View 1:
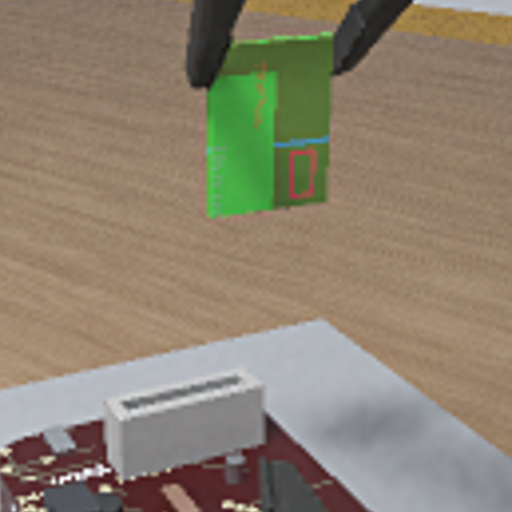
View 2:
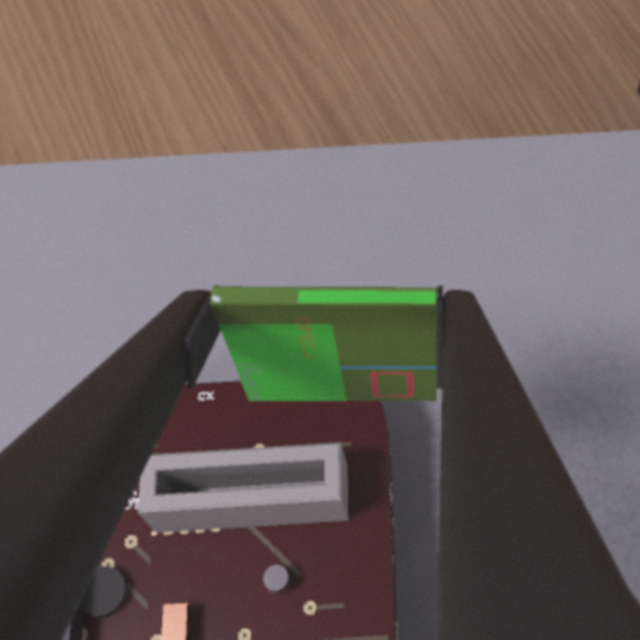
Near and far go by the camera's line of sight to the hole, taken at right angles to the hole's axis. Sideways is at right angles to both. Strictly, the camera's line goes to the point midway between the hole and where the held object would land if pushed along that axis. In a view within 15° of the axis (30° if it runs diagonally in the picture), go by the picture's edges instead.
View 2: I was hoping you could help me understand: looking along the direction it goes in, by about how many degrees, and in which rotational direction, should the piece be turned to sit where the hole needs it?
4° counterclockwise
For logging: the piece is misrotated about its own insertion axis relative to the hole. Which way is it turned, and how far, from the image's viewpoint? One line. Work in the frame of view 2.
clockwise 4 degrees
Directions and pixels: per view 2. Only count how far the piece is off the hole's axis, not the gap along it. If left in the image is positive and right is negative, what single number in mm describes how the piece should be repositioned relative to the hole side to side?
+17.2 mm
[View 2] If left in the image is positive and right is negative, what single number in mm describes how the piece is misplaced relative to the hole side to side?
-17.2 mm
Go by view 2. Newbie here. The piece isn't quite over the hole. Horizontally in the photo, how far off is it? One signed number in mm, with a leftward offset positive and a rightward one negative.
-17.2 mm
